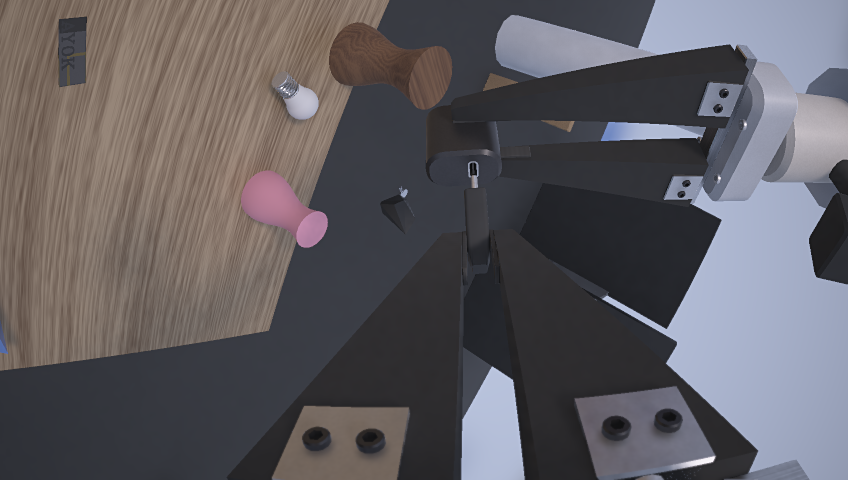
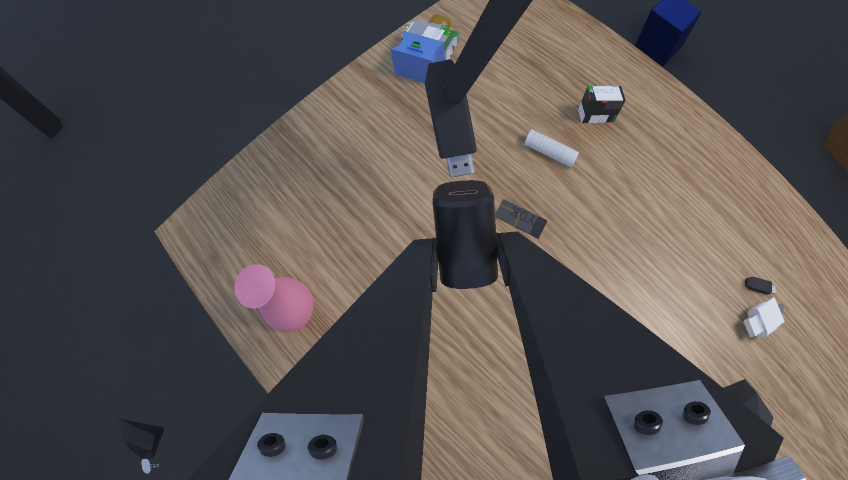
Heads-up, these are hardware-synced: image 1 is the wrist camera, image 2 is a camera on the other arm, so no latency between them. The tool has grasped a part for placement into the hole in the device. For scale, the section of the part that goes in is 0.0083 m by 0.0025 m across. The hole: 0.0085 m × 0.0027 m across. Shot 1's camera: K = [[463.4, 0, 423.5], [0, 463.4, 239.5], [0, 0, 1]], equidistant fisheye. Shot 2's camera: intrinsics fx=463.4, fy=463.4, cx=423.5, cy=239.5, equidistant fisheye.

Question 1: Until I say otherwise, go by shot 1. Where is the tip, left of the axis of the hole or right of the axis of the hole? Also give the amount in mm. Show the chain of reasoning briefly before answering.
Tip at (474, 181), hole at (473, 169)
Gap along the axis ≈ 6.0 mm
Pushed straight in, it lands at (473, 169)
Its miss has a component of 0.2 px left
Scale that way ≈ 2.55 px/mm
Offset = 0.2 / 2.55 = 0.1 mm
=> 0.1 mm left
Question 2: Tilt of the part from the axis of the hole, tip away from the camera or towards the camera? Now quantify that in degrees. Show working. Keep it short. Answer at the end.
If it were straight, the part would be seen about 48° from end-on
It's seen about 54° from end-on
Its rear end leans 54 - 48 = 6° away from the camera, so its tip points towards the camera
=> 6° towards
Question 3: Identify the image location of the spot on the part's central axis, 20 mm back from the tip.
(477, 226)
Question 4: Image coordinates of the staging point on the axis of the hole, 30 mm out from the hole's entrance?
(478, 232)
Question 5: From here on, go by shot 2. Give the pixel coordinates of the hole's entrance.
(463, 192)
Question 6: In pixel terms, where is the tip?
(462, 174)
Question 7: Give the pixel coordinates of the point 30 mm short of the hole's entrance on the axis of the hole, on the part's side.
(455, 101)
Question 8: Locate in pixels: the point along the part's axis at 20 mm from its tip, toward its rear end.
(450, 114)
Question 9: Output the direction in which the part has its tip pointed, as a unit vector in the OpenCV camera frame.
[0.20, 0.92, 0.34]
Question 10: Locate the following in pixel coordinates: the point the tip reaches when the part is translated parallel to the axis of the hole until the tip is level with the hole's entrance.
(463, 192)
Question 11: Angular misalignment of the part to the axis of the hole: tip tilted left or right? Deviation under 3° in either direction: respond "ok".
right
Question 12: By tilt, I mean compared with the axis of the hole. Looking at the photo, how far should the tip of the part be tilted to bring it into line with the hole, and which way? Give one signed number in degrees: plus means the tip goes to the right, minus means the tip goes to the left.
-6°
